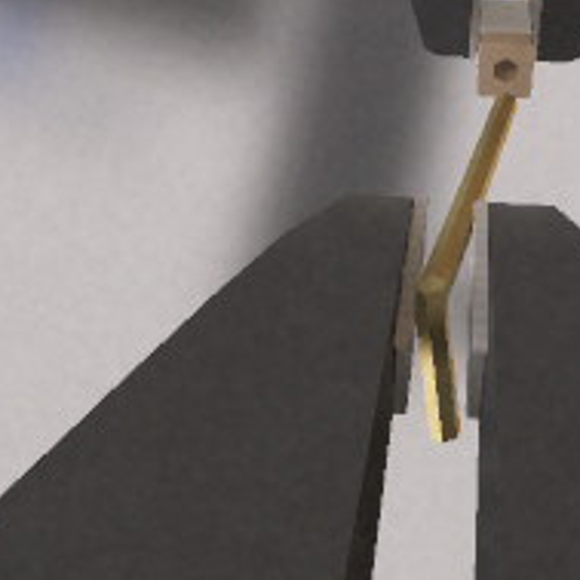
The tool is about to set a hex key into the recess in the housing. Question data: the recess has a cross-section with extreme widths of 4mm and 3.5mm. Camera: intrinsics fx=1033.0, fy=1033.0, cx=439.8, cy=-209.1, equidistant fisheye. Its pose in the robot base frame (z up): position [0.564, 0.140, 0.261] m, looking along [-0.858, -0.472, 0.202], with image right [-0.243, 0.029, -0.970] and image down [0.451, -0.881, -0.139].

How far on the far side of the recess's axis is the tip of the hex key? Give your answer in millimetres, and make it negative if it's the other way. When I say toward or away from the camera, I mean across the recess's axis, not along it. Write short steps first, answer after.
Leading end at (506, 102), recess at (505, 70)
Gap along the axis ≈ 8.8 mm
Pushed straight in, it lands at (505, 79)
Its miss has a component of 8.6 px away from the camera
Scale that way ≈ 6.08 px/mm
Offset = 8.6 / 6.08 = 1.4 mm
Answer: 1.4
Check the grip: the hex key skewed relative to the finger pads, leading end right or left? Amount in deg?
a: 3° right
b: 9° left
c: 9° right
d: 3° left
c
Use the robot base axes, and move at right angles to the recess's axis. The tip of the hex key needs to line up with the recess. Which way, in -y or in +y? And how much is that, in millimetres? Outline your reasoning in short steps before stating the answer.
Move right ≈ 0.1 mm, along [-0.23, 0.10, -0.97]
Move away from the camera ≈ -1.4 mm, along [0.34, -0.92, -0.18]
y: 0.1 × 0.1 + -1.4 × -0.92 = 1.3 mm
Answer: +y, 1.3 mm
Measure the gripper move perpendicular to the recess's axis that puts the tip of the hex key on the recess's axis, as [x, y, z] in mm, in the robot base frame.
[-0.5, 1.3, 0.1]
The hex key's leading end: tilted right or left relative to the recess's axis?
Right
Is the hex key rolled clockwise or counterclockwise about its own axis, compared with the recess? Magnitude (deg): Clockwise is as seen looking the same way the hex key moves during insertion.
Can't tell exactly from this view: probably between 3° counterclockwise and 38° counterclockwise. A closer look or another angle would help.
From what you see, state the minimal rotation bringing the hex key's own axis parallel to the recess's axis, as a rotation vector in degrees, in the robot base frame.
[-3, 9, 1]
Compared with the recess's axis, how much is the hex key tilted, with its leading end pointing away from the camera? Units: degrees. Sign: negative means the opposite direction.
1
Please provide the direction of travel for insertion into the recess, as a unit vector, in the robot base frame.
[-0.91, -0.37, 0.17]
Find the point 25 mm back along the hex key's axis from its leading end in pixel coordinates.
(476, 180)
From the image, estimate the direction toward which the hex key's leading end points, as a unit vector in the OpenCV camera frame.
[0.20, -0.10, 0.97]
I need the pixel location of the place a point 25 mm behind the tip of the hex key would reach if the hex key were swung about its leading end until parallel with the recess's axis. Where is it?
(510, 183)
